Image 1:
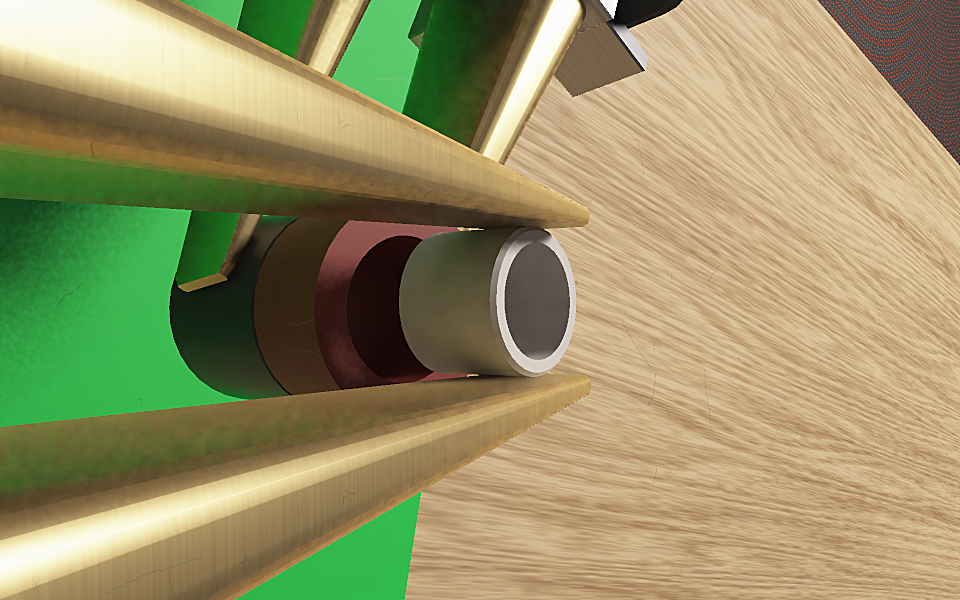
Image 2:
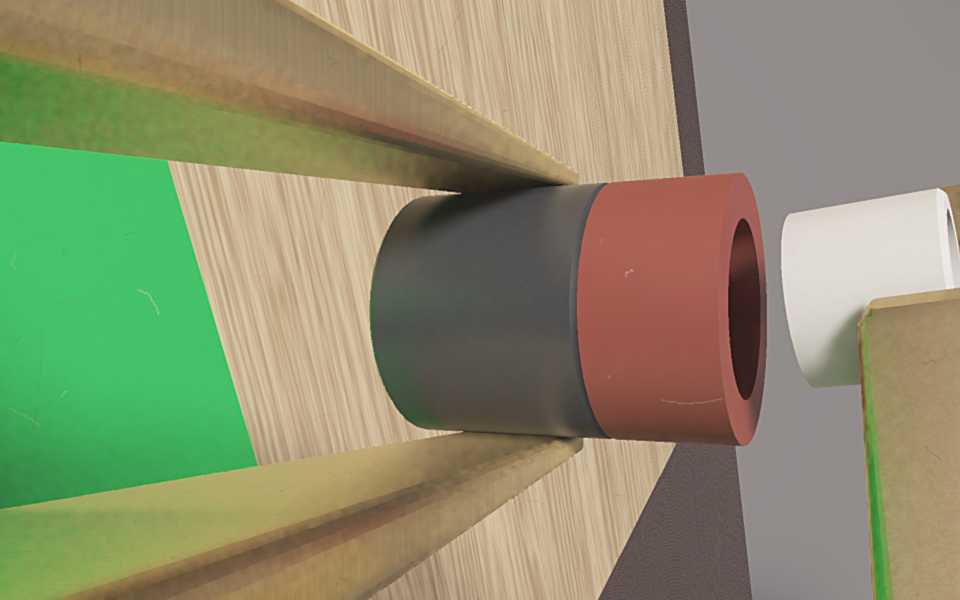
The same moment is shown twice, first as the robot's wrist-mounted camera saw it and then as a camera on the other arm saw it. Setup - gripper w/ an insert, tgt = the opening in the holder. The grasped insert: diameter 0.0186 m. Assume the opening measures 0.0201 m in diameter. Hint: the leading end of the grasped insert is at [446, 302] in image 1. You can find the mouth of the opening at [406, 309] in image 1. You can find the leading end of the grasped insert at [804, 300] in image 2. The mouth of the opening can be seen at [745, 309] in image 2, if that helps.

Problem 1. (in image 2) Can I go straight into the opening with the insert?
No. Swing the insert's tail end 6° toward the bottom of the picture and 5° to the far side, pivoting on its leading end. Move the insert 0.09 cm toward the bottom of the picture and 0.15 cm to the far side. Then guide it straight in.
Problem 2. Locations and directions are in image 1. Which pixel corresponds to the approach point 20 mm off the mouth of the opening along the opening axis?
[513, 309]
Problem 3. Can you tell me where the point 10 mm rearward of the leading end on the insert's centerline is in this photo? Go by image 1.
[508, 301]
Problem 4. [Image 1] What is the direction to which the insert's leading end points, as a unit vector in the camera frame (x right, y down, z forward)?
[-0.79, 0.02, 0.61]
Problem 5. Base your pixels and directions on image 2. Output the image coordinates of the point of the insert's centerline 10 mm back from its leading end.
[907, 287]
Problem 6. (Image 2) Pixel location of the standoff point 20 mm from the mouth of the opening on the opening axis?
[949, 306]
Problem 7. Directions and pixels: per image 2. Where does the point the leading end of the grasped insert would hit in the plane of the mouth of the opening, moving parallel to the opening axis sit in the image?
[743, 301]
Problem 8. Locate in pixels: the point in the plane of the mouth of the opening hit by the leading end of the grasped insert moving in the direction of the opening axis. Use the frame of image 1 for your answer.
[415, 303]
